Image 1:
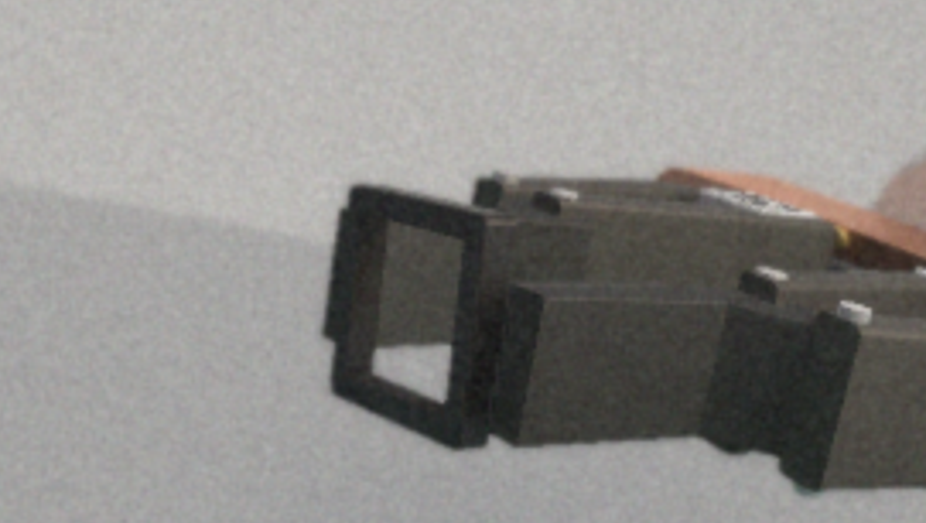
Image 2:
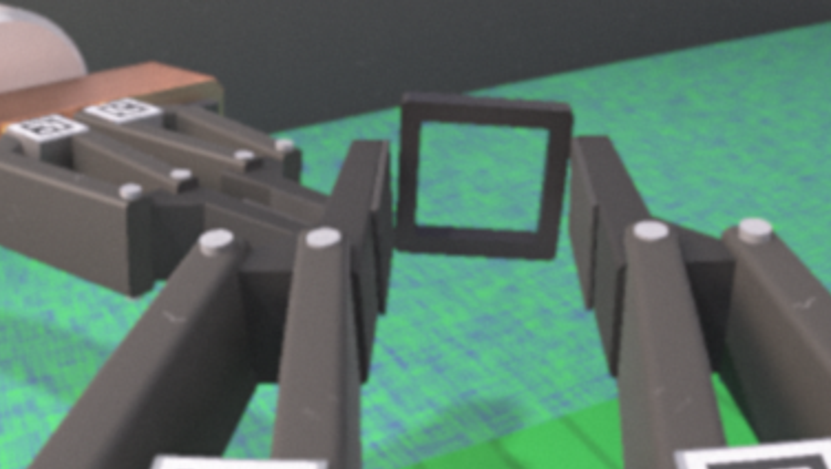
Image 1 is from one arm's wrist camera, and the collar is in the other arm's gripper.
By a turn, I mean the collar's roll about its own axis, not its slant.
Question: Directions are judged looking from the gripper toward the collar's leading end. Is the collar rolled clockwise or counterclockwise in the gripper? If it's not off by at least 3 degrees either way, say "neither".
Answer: clockwise
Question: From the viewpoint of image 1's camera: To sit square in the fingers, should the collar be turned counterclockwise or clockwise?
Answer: clockwise
